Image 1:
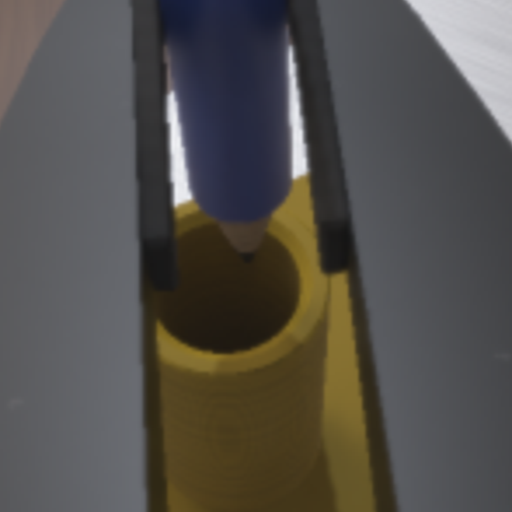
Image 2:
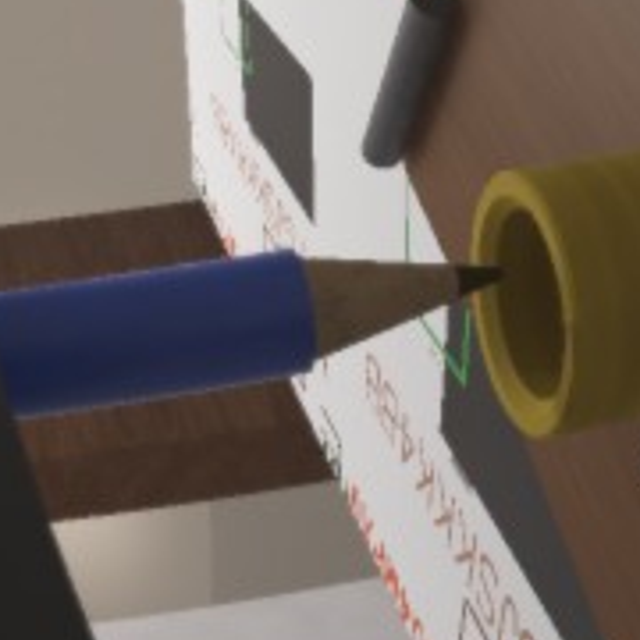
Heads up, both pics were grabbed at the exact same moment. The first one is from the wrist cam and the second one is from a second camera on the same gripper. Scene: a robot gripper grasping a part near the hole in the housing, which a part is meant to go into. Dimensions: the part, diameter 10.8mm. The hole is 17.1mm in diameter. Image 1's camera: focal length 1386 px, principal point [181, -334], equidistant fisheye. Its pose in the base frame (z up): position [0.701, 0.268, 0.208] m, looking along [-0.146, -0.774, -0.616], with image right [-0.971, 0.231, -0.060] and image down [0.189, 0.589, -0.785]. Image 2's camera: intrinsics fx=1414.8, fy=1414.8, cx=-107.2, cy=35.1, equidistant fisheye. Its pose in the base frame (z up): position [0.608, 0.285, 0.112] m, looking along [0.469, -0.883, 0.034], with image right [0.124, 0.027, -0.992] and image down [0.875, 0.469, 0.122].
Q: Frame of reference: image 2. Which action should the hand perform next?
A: Shift the part 3.1 mm down in the image. Then slide it straight in.
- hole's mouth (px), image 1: [224, 281]
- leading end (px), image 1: [248, 259]
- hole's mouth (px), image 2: [518, 306]
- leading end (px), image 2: [501, 273]
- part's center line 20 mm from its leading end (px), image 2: [281, 313]
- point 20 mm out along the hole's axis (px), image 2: [301, 344]
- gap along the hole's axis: 1.5 mm
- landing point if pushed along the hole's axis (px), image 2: [517, 270]
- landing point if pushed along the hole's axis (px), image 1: [248, 265]
